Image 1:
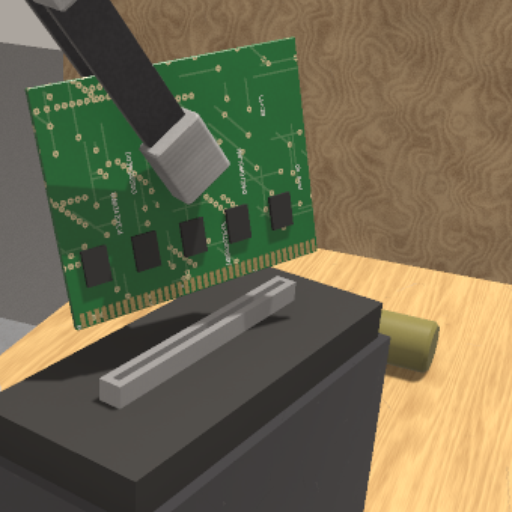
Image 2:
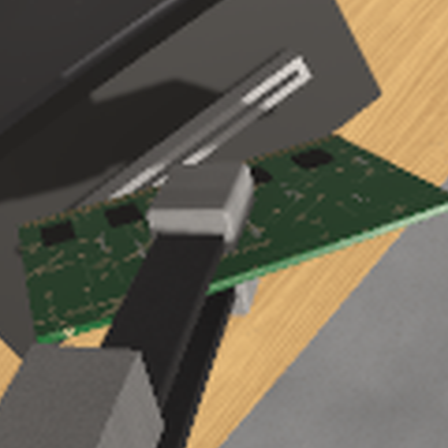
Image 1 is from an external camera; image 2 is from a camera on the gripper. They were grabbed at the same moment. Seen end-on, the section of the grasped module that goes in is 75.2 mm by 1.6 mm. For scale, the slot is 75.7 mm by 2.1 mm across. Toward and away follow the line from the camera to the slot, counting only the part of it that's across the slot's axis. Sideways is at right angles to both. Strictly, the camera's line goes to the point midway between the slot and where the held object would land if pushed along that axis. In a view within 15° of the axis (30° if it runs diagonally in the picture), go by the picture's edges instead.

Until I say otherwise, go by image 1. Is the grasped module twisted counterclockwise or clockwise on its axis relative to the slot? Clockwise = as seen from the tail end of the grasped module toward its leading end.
clockwise
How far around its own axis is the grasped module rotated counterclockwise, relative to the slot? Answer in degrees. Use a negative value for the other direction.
-21
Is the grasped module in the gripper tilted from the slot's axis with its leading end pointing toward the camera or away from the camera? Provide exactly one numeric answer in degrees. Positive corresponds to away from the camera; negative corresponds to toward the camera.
-7
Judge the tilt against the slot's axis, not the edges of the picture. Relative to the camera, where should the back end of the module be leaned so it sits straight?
Toward the camera
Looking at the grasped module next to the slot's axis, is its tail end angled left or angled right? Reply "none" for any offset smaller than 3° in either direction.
left
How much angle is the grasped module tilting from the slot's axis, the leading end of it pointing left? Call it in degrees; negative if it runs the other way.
-11
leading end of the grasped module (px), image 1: (204, 288)
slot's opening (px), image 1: (208, 324)
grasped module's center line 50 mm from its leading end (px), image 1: (174, 95)
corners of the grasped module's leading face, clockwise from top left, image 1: (80, 327), (309, 252), (312, 253), (83, 329)
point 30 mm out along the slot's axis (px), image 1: (213, 219)
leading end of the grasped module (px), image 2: (181, 181)
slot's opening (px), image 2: (170, 167)
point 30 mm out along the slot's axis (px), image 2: (220, 225)
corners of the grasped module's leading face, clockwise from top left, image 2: (24, 222), (328, 135), (330, 141), (26, 229)
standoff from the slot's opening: 1.0 cm
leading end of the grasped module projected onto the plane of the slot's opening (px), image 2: (166, 162)
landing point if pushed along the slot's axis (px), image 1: (202, 323)
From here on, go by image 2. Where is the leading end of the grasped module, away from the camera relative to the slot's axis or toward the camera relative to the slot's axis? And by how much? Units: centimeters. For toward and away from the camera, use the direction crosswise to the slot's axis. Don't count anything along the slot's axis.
toward, 0.2 cm
